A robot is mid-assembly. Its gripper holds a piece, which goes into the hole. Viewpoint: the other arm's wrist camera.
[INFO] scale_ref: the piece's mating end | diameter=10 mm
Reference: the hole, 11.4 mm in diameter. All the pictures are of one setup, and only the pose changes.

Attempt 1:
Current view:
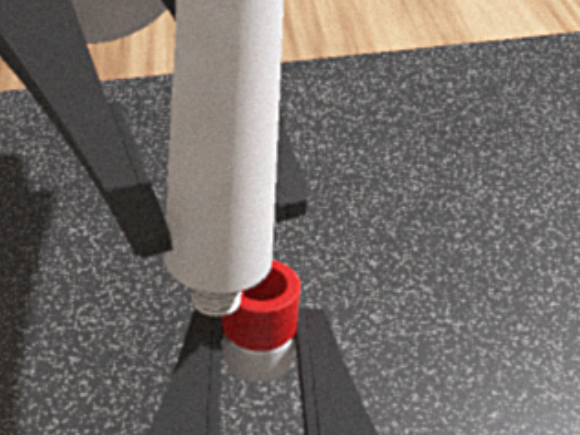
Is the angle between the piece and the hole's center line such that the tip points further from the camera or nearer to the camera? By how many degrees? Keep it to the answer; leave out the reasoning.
nearer, 1°

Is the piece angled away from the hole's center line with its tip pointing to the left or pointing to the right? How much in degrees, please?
left, 3°

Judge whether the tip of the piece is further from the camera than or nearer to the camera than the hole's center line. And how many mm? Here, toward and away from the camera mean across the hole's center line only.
nearer, 5.9 mm
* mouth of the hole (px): (261, 282)
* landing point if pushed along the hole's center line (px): (215, 301)
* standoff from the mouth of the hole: 0.4 mm

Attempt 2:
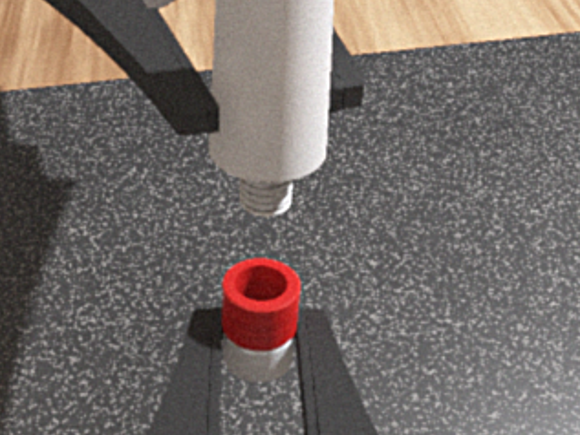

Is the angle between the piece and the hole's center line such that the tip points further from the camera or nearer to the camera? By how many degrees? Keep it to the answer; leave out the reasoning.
0°

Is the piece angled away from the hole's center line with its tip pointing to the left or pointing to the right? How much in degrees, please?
0°

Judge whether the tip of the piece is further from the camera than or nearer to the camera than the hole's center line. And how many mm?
0.0 mm
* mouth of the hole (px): (261, 282)
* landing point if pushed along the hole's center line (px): (261, 282)
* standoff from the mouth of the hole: 21.0 mm

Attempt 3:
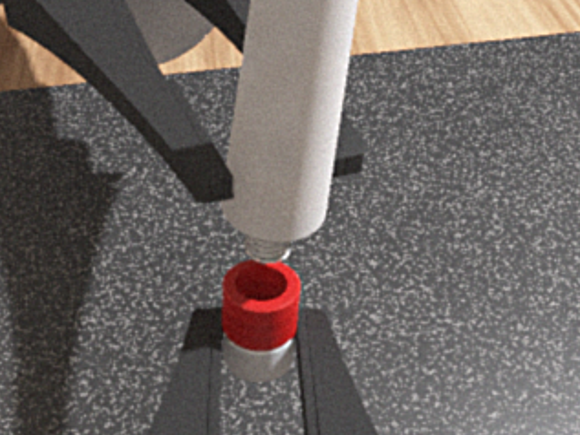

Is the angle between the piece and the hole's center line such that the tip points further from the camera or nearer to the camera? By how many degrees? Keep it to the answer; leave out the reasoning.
further, 3°

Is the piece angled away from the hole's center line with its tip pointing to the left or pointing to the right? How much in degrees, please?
left, 4°

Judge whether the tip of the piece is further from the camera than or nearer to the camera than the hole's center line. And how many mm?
further, 4.9 mm
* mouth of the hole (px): (261, 282)
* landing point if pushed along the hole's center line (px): (265, 267)
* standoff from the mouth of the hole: 5.5 mm

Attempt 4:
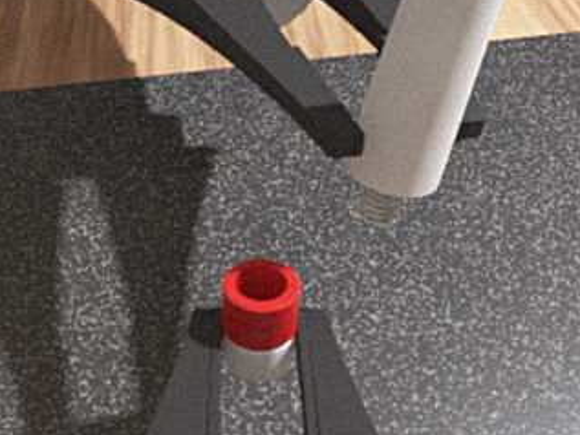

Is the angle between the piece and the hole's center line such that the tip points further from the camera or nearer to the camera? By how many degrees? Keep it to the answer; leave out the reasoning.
nearer, 3°

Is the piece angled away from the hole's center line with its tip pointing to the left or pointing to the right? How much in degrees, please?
left, 8°

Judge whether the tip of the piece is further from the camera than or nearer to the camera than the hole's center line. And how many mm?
further, 22.4 mm
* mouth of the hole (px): (261, 282)
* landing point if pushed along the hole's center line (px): (372, 228)
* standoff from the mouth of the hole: 4.4 mm

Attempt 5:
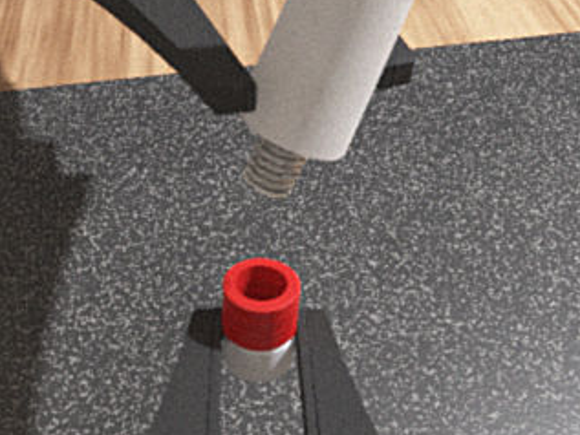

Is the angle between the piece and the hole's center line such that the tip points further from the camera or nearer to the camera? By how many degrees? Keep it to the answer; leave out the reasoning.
nearer, 9°

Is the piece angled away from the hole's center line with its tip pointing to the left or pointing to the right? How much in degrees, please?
left, 20°

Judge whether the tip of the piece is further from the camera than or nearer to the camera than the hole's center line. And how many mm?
0.0 mm
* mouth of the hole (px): (261, 282)
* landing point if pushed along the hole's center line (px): (261, 282)
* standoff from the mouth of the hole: 25.2 mm

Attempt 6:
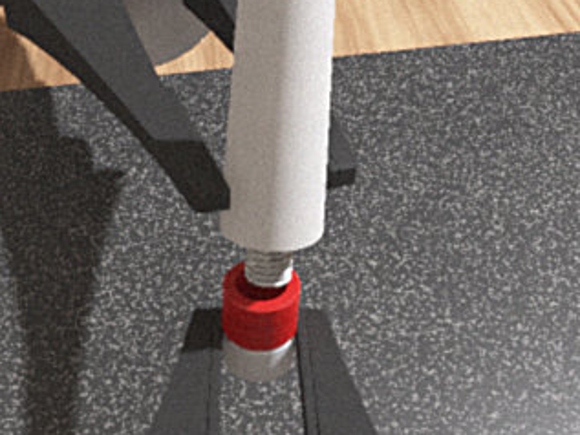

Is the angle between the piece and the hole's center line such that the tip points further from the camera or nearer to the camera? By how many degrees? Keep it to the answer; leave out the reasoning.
nearer, 11°

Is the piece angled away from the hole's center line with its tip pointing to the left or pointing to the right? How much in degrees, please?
left, 1°

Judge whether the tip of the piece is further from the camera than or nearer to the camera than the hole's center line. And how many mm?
further, 1.3 mm
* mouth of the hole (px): (261, 282)
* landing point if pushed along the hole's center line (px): (267, 279)
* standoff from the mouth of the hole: 1.0 mm

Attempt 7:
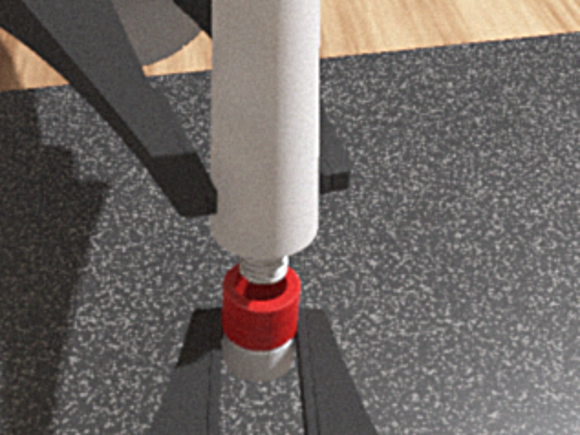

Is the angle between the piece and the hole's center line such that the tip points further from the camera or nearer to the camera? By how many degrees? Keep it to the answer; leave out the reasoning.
further, 1°

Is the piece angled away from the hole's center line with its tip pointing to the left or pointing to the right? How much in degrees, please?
right, 2°

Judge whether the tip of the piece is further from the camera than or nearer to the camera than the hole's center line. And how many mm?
nearer, 0.6 mm
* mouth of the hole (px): (261, 282)
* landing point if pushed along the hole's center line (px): (262, 284)
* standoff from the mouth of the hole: 4.6 mm

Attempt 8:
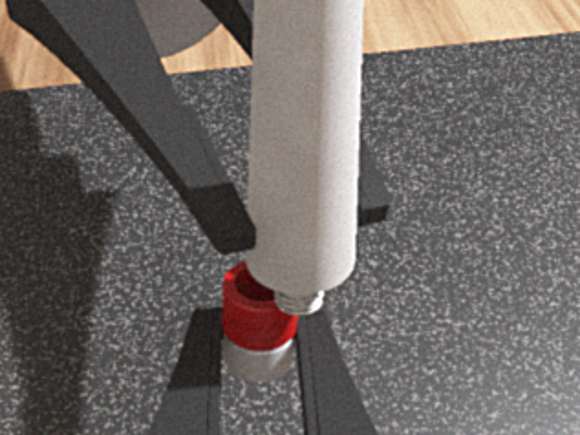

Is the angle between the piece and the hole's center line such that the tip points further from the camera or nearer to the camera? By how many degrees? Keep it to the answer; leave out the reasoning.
further, 1°

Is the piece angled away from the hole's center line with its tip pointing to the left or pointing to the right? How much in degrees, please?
right, 3°

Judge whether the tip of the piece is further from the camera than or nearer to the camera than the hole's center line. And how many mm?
nearer, 5.3 mm
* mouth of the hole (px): (261, 282)
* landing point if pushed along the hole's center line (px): (298, 302)
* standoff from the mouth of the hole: 1.0 mm
